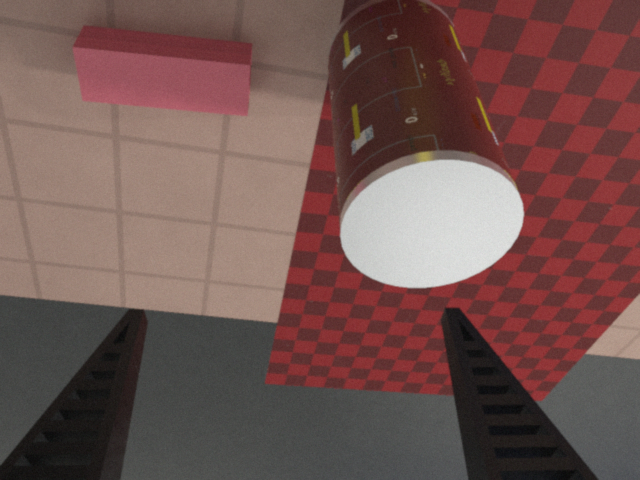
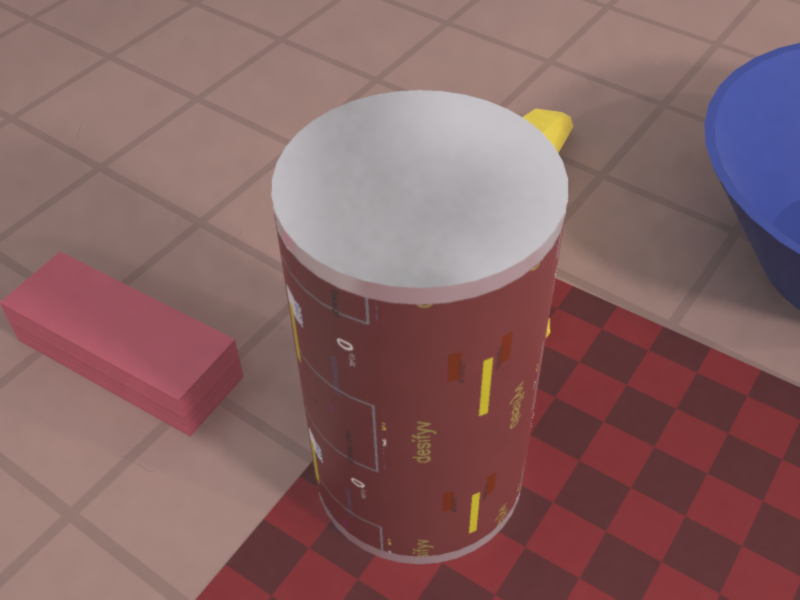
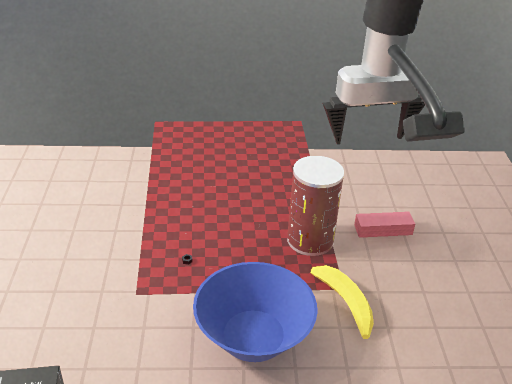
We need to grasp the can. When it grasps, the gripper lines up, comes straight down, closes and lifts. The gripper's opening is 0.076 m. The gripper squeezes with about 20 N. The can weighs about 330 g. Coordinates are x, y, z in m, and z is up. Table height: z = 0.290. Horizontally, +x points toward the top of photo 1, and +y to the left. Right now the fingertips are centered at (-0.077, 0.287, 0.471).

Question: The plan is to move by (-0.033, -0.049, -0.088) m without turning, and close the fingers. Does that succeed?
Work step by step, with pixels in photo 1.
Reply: Open fingertips: (325, 182) and (513, 183)
Their height above the table: 0.093 m
Way in: clear.
The fingers overlap it by 0.029 m from their tips.
Width at the pads: 0.065 m
Once gripped, the pads press on it head-on.
Weight: about 330 g
Center of mass: (408, 130), 0.002 m horizontally from the middle of where it's gripped
The pads can hold that.
Answer: Yes.

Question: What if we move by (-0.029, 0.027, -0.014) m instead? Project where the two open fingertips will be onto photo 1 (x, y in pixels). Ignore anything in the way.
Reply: (84, 338) and (333, 336)

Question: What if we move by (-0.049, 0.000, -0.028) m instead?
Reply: (190, 331) and (408, 330)

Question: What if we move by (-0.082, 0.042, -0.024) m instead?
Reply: (93, 392) and (293, 390)
